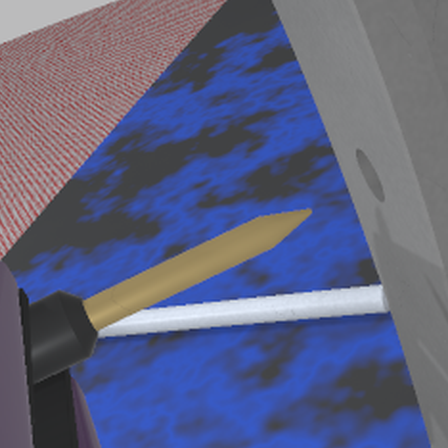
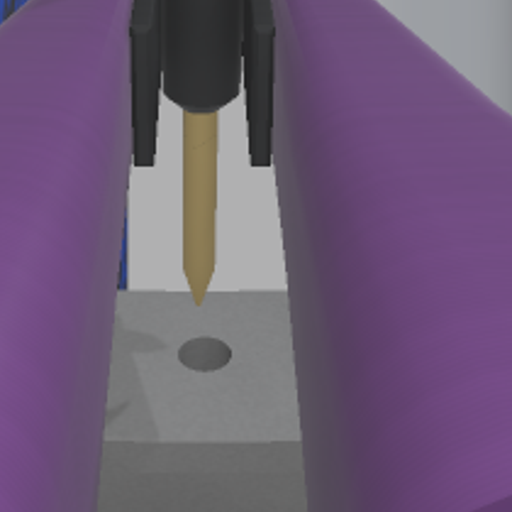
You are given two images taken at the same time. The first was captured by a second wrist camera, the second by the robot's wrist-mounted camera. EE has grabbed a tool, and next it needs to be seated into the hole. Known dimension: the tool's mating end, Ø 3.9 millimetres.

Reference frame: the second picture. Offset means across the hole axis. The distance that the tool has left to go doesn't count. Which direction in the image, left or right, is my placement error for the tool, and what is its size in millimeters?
Left, 1 mm
